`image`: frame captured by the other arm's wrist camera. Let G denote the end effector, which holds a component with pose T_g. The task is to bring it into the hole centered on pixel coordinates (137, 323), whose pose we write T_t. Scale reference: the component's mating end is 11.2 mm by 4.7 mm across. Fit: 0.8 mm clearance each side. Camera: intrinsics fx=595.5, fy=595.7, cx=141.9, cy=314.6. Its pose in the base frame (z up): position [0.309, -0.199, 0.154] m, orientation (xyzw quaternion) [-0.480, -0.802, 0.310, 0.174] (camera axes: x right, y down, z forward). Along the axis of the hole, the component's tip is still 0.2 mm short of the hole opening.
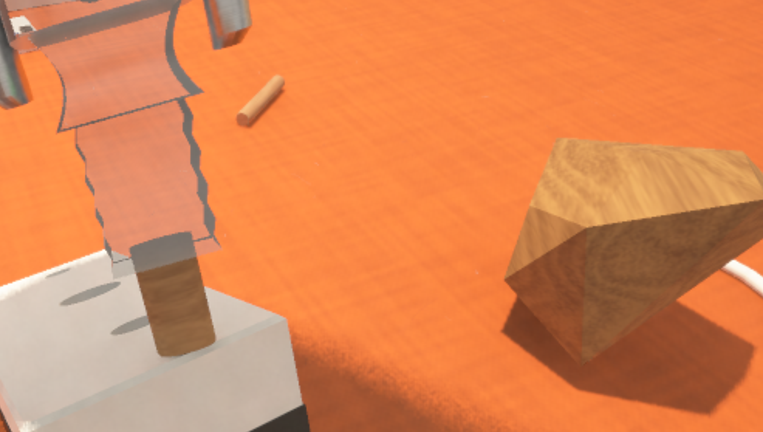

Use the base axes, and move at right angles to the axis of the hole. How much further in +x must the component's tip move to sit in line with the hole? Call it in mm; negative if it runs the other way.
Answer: -9
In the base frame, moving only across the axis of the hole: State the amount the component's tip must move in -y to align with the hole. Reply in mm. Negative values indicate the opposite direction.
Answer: 16
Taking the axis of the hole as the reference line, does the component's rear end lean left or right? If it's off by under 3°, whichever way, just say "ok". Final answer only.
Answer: ok
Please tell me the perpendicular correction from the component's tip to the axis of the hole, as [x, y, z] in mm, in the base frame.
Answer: [-9.2, -16.0, -10.9]
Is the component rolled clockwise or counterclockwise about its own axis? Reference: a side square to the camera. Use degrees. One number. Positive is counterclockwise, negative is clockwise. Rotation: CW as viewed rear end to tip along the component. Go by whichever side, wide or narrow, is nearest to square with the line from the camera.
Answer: 3
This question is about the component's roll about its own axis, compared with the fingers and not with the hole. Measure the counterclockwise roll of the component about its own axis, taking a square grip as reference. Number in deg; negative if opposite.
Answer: 11
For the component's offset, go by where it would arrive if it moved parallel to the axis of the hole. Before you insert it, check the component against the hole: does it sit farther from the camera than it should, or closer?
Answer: Closer
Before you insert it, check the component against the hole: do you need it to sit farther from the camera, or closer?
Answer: Farther
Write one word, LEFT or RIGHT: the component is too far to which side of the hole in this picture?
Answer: RIGHT
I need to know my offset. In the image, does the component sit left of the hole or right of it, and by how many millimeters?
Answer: Right of it, 8 mm
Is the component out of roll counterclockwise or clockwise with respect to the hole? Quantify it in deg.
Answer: 19° clockwise
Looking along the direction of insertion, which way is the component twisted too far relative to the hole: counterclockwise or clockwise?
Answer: clockwise
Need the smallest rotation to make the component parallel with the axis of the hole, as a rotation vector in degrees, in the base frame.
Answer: [0, 0, 0]
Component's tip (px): x=187, y=348
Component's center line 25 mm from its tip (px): x=154, y=218
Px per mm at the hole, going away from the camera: 1.6
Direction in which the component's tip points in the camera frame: [0.25, 0.91, 0.34]
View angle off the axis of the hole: 69°
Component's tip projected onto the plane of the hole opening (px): x=187, y=348
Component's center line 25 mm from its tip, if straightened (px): x=154, y=218
